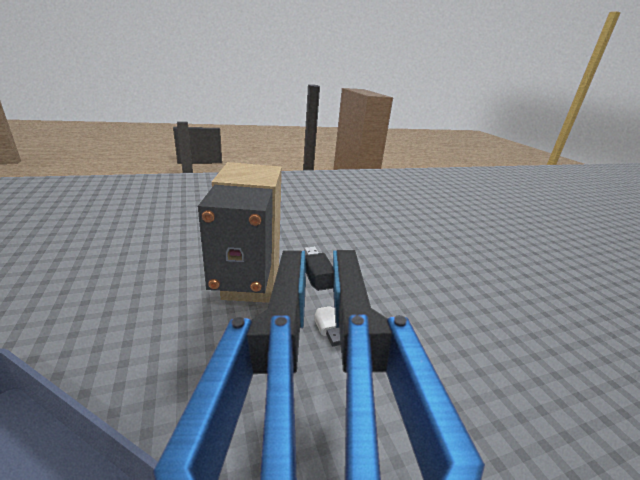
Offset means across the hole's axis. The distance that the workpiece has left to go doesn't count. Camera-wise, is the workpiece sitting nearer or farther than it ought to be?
nearer
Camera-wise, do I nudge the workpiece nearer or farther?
farther
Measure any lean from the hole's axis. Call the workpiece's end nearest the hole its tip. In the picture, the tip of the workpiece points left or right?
left
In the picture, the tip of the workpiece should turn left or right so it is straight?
right
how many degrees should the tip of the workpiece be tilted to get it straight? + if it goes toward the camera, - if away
+10°
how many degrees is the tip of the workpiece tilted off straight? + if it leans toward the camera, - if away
-10°
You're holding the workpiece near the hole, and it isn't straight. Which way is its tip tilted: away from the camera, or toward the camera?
away
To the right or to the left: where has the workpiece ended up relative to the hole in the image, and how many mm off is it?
To the right, 41 mm
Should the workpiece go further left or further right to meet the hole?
left
